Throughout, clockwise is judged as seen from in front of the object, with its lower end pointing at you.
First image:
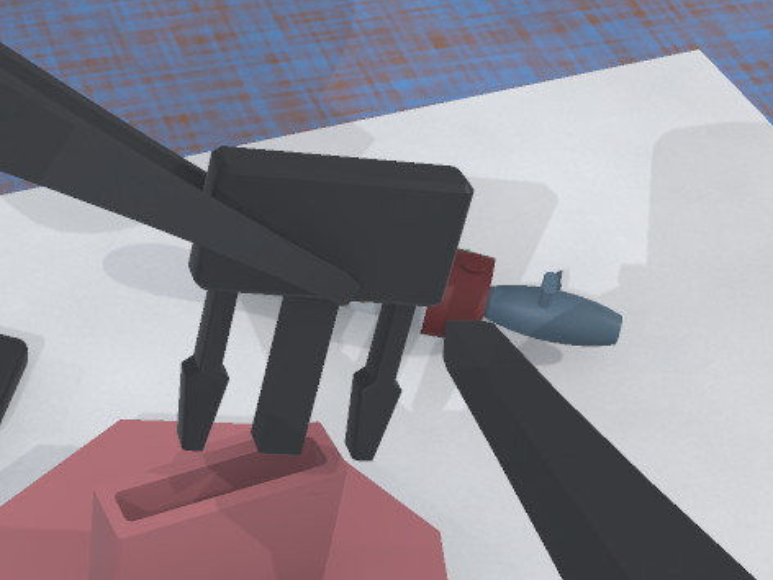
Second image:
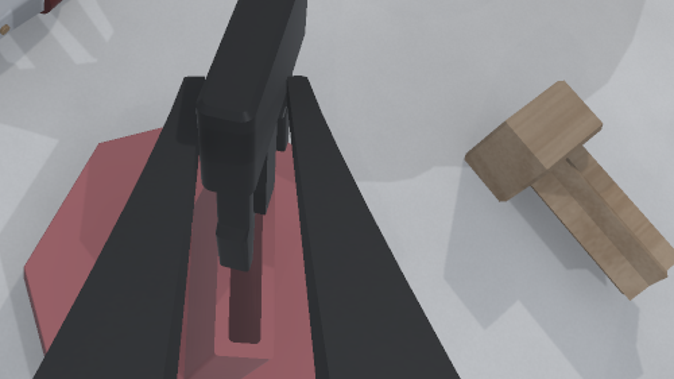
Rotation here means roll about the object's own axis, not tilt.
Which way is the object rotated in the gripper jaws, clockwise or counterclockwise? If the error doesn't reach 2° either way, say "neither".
Counterclockwise
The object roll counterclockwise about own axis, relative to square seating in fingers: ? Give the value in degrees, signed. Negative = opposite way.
16
